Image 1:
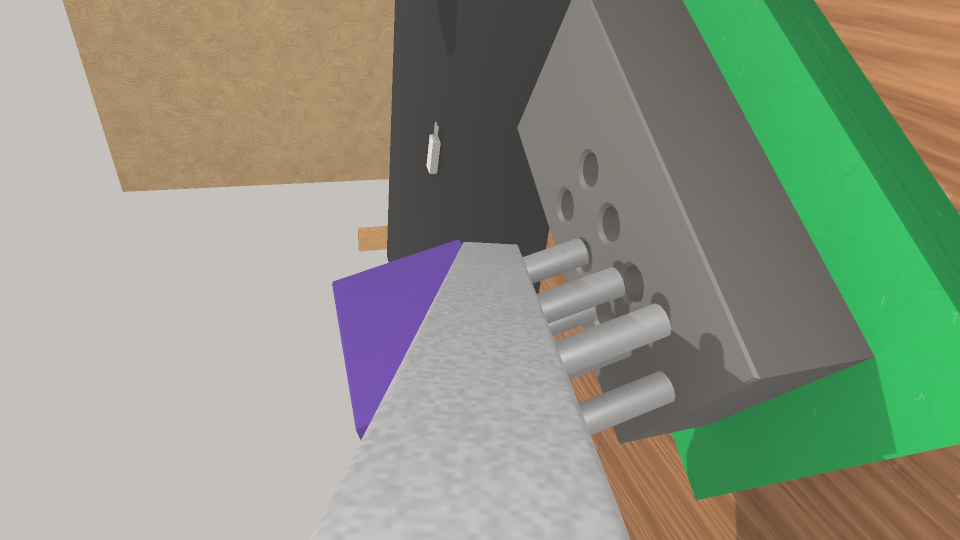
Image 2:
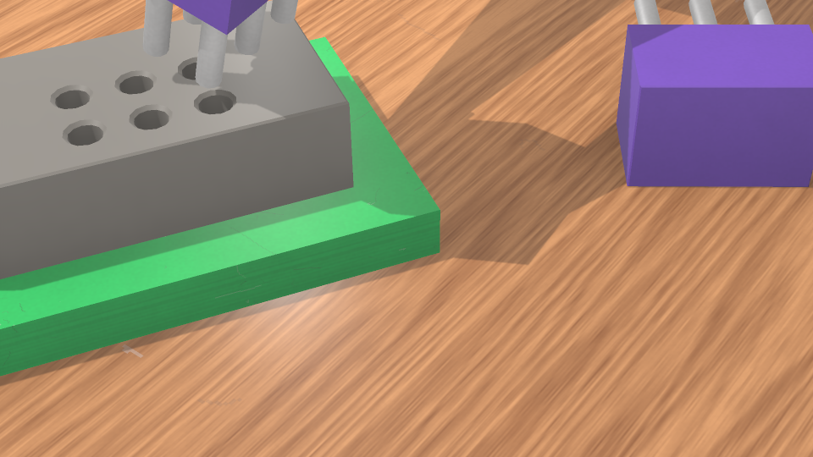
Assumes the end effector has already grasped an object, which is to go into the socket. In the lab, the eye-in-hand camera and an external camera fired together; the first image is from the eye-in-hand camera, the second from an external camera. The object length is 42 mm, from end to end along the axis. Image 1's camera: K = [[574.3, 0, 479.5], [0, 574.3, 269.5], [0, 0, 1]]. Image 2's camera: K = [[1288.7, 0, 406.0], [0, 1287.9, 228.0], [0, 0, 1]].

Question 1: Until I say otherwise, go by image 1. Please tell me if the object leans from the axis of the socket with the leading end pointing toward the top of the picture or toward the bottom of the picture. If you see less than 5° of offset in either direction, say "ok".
Up
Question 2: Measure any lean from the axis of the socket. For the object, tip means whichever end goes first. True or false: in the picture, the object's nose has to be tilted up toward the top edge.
False
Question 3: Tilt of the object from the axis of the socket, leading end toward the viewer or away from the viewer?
Toward
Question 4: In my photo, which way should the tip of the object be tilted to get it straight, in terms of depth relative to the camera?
Away from the camera
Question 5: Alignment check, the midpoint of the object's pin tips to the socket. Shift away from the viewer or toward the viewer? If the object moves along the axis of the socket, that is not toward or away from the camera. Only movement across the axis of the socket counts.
Away
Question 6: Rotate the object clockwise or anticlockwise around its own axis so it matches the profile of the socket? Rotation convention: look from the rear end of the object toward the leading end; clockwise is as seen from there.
Clockwise
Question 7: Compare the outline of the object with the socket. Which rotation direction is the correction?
Clockwise
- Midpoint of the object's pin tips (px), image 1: (620, 313)
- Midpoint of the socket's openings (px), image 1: (594, 241)
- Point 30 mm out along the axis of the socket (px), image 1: (439, 255)
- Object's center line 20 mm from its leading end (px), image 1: (504, 356)
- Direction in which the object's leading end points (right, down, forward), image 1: [0.93, -0.32, 0.16]
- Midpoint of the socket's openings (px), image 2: (143, 99)
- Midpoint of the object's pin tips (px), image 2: (220, 31)
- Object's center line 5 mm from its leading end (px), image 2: (223, 11)
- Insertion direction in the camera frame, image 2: [0.01, 0.76, 0.65]
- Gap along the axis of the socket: 5 mm
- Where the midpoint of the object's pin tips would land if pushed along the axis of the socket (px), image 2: (223, 54)
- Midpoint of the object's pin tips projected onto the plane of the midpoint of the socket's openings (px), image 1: (649, 309)
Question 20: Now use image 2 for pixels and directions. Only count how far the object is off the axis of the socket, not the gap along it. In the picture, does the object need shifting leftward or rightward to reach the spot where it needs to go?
It needs shifting leftward.
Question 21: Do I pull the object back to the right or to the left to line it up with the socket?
left
